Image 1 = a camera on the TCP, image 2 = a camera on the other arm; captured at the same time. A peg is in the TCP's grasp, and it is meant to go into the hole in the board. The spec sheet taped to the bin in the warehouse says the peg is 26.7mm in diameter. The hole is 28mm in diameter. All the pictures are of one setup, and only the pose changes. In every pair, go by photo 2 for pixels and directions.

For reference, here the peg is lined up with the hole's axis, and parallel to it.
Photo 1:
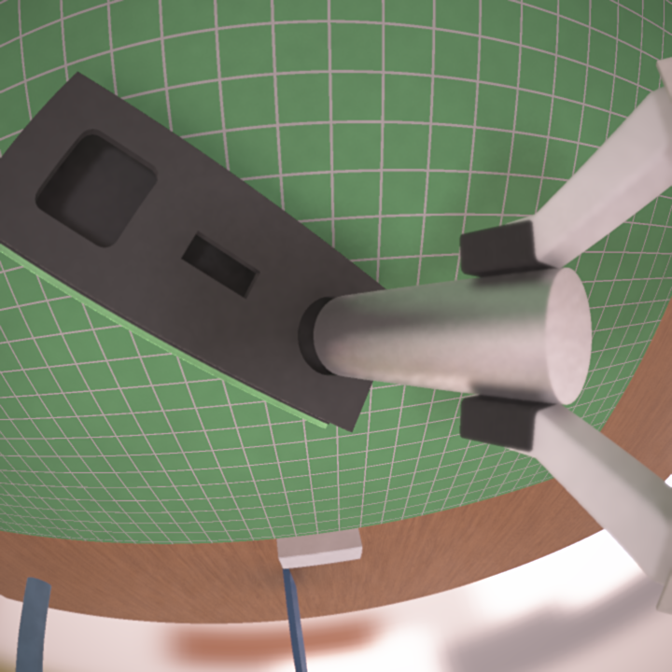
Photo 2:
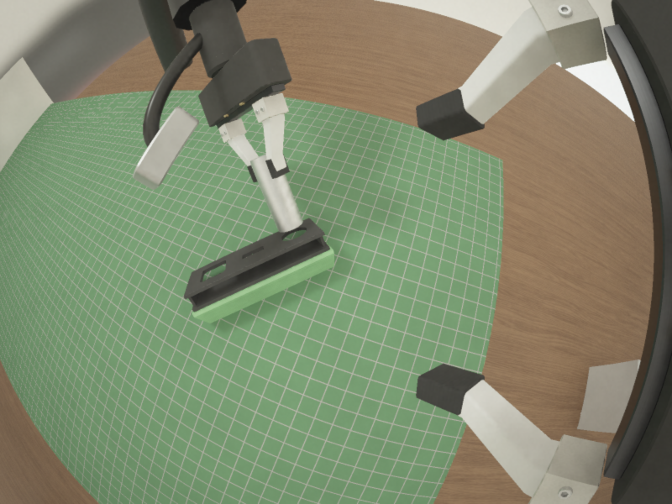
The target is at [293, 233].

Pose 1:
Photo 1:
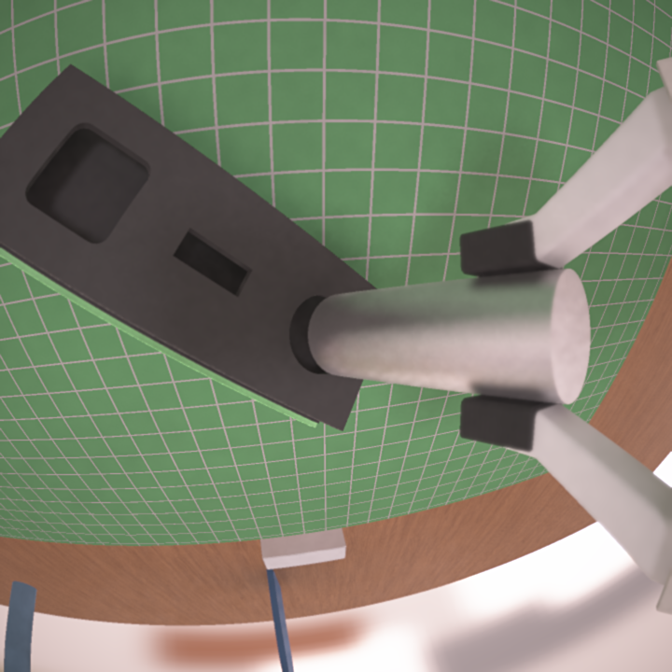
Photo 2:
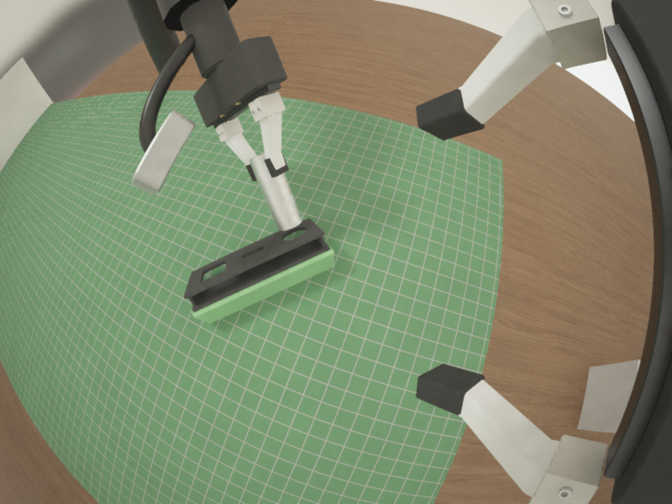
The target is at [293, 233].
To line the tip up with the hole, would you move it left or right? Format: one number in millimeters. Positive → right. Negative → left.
0.1
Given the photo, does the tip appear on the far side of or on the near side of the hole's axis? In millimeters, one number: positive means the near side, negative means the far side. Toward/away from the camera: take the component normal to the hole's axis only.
0.2
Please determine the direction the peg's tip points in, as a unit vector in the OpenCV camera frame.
[0.30, 0.84, 0.46]

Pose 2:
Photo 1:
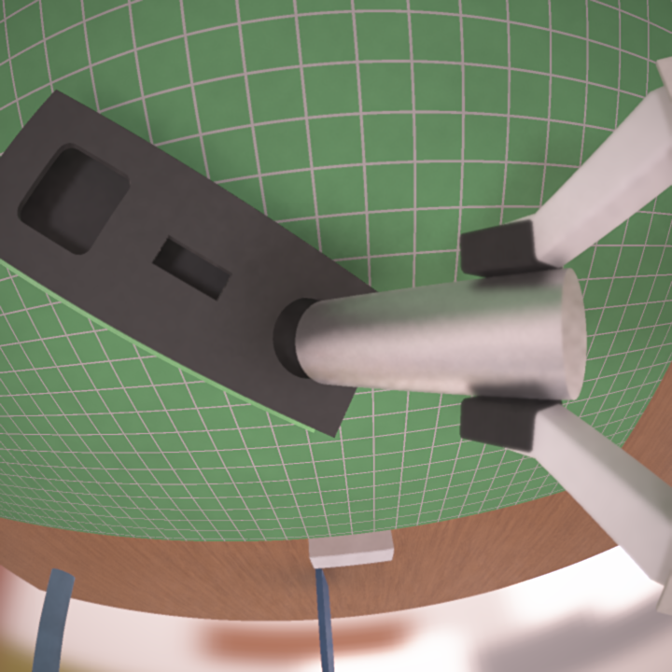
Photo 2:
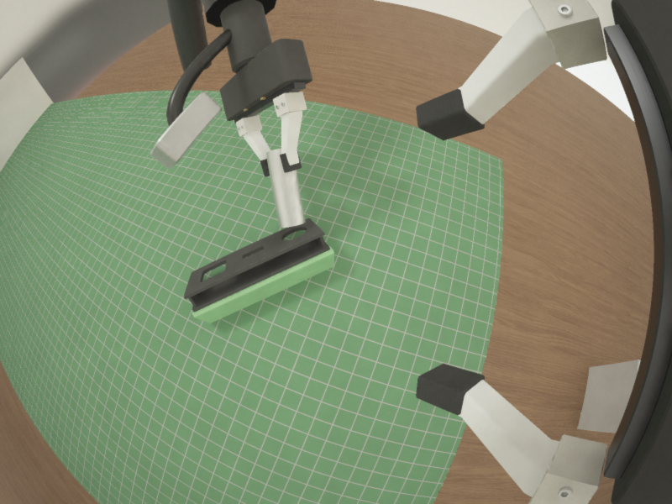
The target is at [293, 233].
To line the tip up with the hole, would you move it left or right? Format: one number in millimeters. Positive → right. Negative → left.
-2.0
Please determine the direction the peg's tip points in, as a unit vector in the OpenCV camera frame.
[0.15, 0.95, 0.27]

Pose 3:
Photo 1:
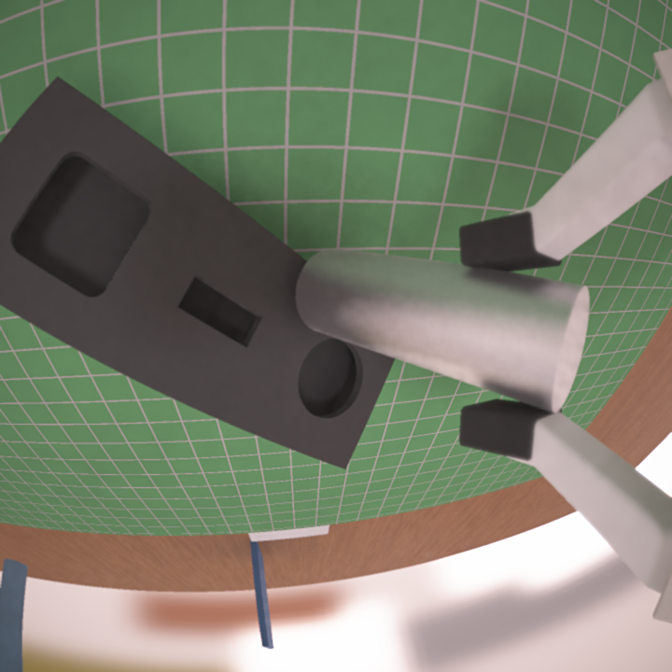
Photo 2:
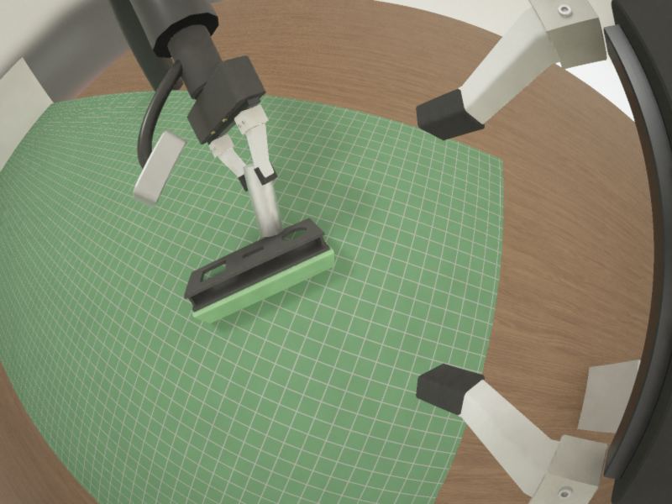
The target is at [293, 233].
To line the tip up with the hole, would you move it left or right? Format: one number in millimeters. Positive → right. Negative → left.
20.4
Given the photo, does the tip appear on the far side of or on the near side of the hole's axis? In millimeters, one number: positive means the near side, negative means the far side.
-22.3
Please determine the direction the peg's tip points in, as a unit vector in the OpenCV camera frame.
[0.13, 0.87, 0.48]

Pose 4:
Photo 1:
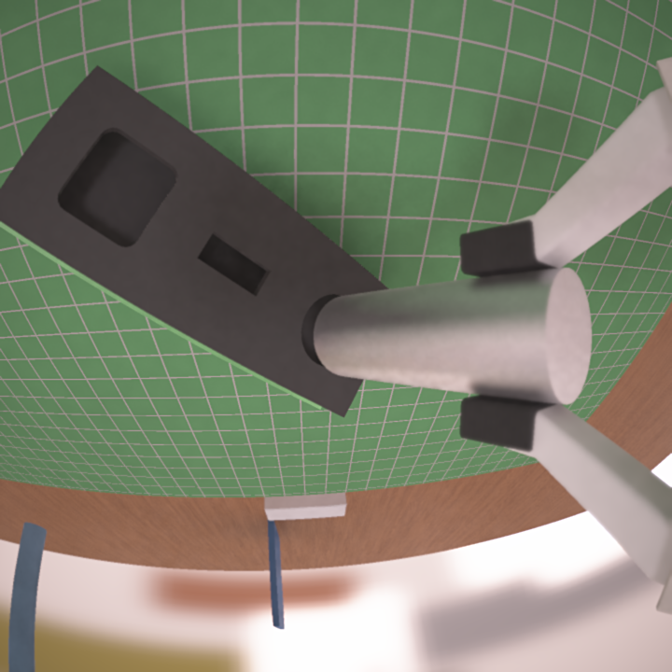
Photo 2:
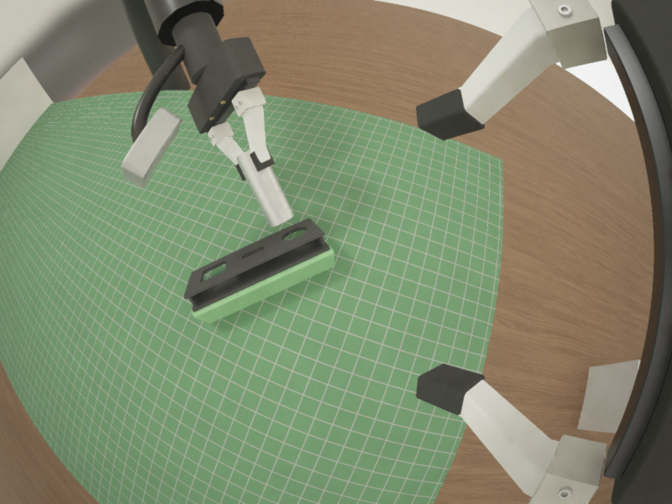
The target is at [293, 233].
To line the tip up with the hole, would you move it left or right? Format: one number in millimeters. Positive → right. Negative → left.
5.8
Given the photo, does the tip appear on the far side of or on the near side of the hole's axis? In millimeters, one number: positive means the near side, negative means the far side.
2.7
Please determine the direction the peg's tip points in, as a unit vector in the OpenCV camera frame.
[0.40, 0.85, 0.35]

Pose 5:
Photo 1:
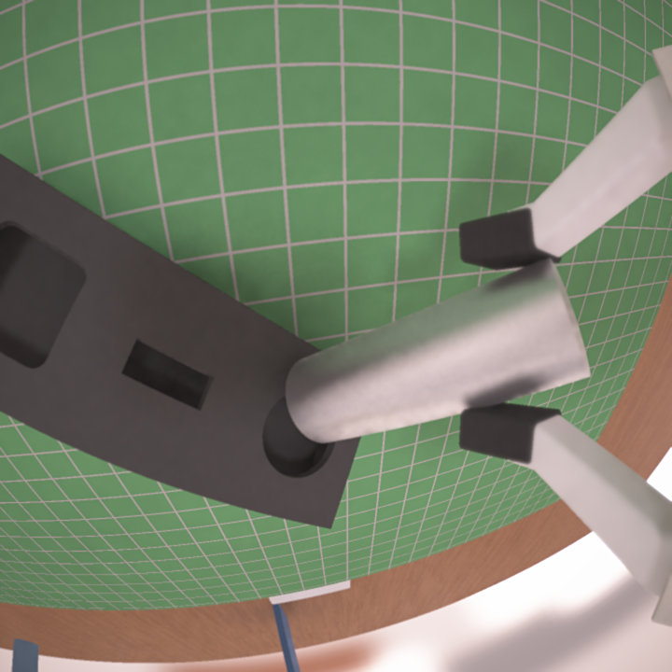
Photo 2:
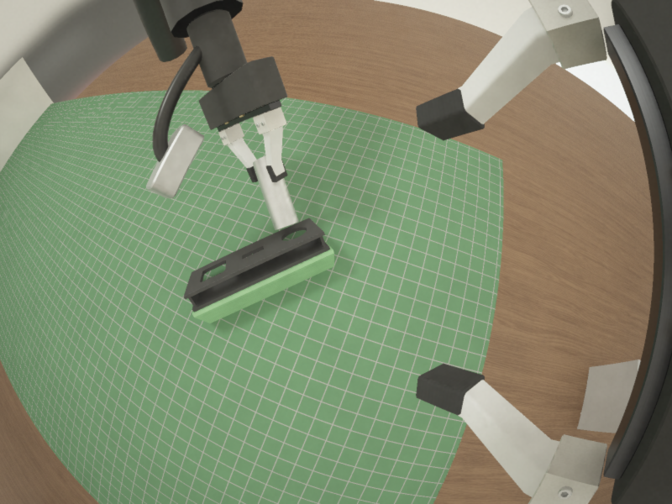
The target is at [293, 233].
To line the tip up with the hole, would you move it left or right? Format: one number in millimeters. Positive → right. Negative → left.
3.5
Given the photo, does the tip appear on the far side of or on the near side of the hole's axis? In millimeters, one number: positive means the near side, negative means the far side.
-11.2
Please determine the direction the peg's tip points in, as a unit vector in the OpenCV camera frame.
[0.32, 0.93, 0.16]
